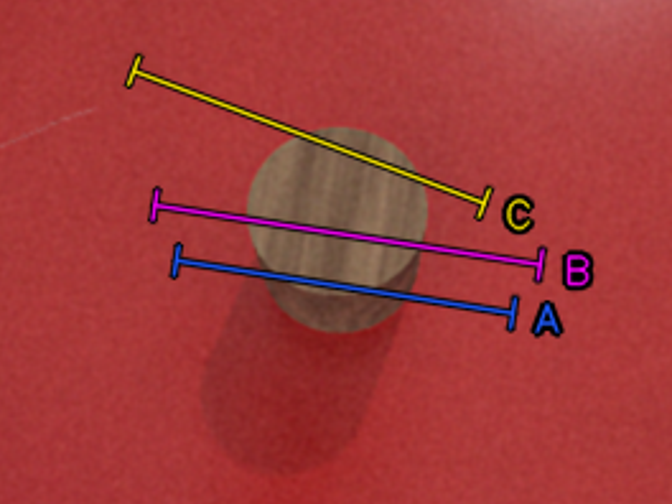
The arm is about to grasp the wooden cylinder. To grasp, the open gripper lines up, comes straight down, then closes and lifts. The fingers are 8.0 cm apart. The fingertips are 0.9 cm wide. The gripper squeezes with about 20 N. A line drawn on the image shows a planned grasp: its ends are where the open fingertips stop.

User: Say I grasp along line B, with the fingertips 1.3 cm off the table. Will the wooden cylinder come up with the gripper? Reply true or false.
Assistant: true
